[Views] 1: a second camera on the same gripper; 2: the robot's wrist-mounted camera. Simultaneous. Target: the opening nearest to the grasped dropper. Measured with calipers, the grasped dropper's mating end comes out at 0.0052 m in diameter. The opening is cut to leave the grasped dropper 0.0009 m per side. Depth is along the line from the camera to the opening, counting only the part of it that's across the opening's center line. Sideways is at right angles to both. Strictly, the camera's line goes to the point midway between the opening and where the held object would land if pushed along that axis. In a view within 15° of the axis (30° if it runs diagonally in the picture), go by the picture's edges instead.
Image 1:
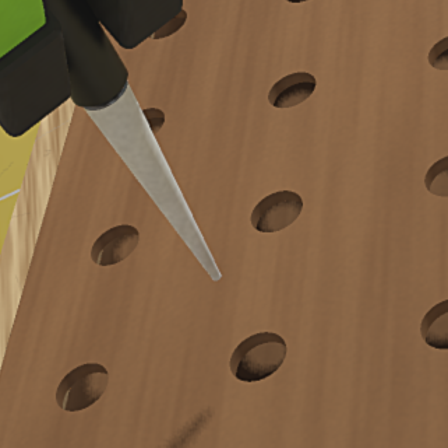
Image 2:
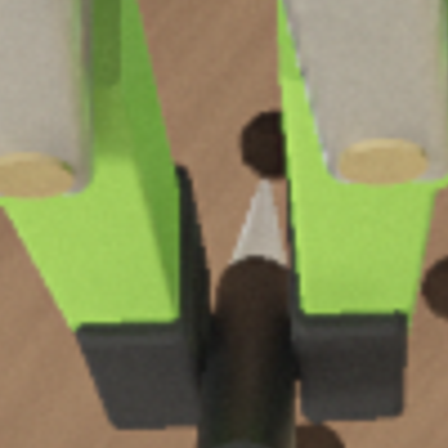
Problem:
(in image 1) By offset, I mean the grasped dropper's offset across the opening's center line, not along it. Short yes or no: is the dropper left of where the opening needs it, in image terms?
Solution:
No

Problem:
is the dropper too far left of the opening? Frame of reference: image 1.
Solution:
no
